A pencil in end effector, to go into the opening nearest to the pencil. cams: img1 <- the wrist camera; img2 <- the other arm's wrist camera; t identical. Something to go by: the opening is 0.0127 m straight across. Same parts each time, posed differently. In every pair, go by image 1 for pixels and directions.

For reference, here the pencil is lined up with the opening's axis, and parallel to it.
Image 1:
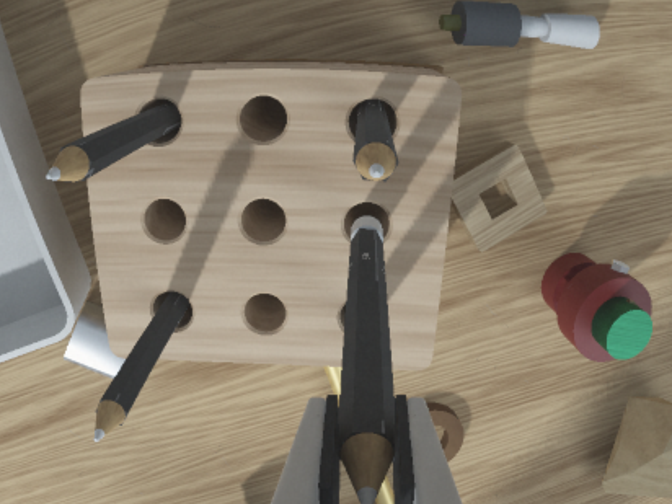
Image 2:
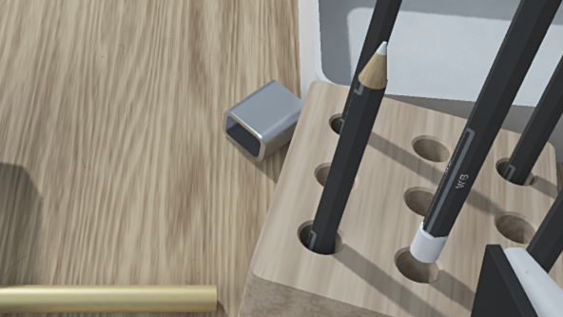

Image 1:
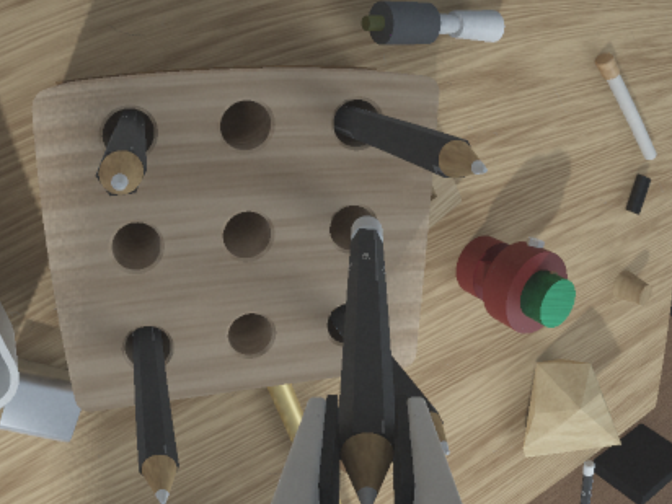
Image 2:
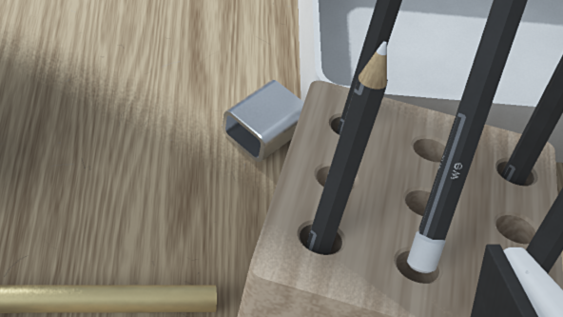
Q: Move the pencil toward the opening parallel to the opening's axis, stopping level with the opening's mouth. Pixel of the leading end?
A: (364, 227)

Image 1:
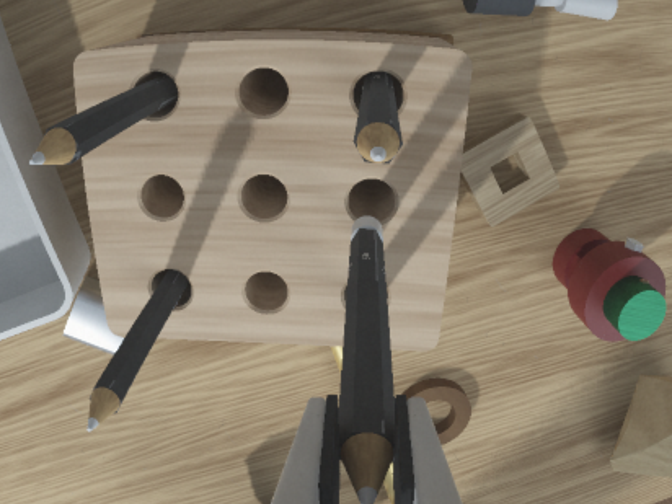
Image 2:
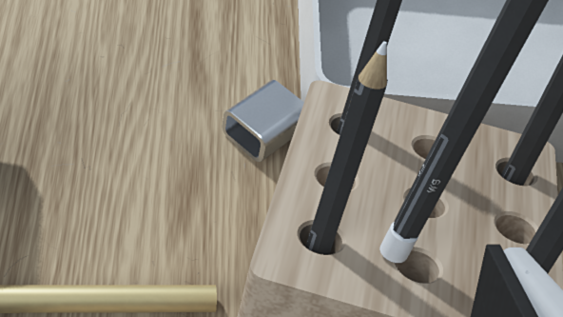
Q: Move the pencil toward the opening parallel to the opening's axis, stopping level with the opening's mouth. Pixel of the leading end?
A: (366, 229)

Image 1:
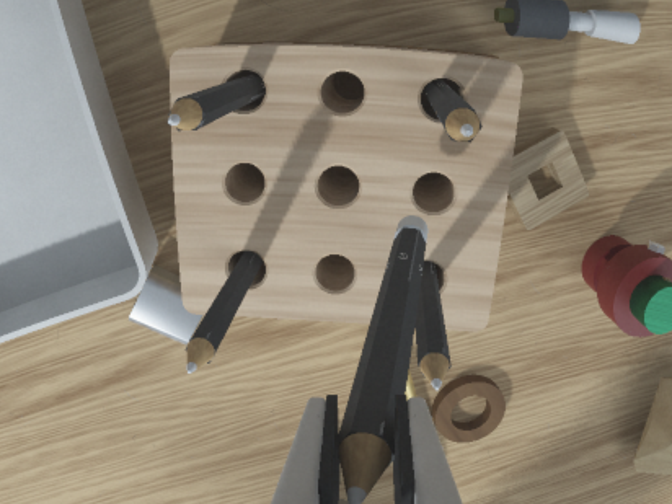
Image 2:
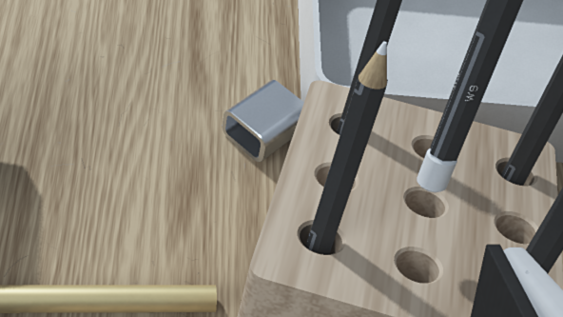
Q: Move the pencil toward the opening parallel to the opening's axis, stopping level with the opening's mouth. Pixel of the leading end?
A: (410, 205)
